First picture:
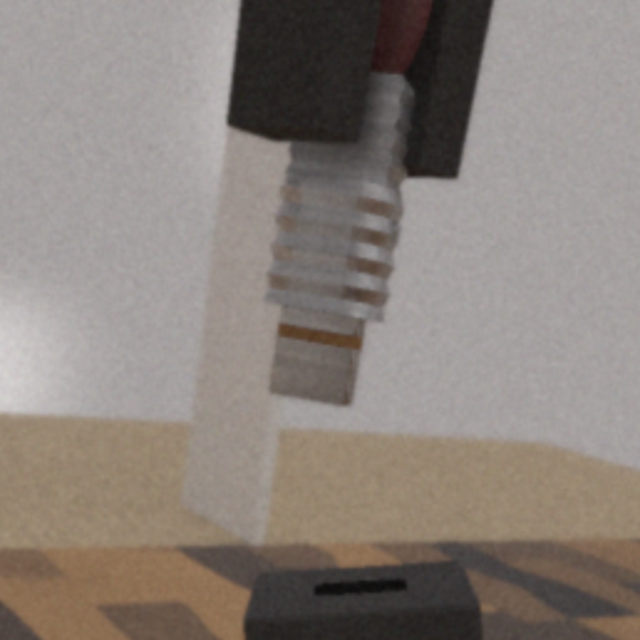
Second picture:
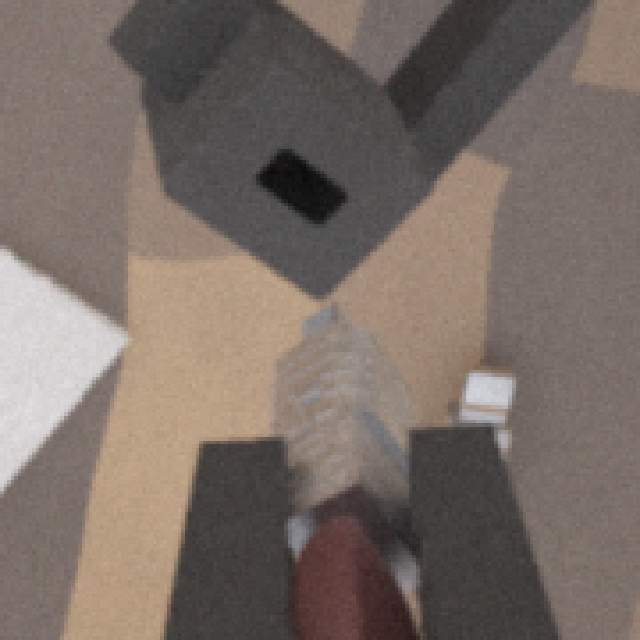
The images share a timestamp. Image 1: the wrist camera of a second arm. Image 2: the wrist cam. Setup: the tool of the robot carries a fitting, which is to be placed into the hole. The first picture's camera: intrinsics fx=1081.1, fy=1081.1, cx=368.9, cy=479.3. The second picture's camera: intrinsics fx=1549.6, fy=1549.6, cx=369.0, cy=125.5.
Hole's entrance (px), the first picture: (360, 587)
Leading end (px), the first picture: (310, 400)
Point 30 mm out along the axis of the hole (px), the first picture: (341, 297)
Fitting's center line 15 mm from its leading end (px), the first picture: (333, 257)
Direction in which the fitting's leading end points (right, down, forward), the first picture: [-0.17, 0.98, 0.13]
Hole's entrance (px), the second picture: (302, 188)
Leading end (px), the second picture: (341, 344)
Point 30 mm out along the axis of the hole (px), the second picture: (368, 356)
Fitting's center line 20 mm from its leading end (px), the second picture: (348, 458)
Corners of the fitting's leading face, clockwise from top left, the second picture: (301, 320), (335, 301), (381, 367), (347, 386)
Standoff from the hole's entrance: 19.5 mm
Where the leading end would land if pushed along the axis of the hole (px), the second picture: (301, 237)
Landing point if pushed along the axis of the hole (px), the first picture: (322, 579)
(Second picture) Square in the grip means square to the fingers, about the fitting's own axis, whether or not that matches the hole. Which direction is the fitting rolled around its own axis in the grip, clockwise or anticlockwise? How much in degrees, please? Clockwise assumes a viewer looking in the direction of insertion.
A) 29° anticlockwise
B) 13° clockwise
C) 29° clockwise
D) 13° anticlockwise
A
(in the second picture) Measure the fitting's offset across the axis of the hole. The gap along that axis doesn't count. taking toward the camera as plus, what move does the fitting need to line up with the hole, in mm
+5.6 mm
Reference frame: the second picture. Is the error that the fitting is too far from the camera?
Yes
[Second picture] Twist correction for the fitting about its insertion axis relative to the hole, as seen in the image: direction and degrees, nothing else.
counterclockwise 15°
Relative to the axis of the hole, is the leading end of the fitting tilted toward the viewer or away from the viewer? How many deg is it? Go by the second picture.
Away, 11°
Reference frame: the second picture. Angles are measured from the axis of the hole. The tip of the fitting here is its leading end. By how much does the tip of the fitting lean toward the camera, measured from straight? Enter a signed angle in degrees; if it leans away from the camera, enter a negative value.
-11°
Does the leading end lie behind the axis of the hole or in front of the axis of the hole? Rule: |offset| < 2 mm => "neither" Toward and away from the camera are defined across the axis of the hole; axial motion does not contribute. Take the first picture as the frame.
Behind
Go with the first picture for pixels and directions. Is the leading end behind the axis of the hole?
Yes
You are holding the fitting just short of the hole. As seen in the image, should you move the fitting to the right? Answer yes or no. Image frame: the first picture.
Yes
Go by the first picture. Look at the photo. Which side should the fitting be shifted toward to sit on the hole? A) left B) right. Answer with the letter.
B
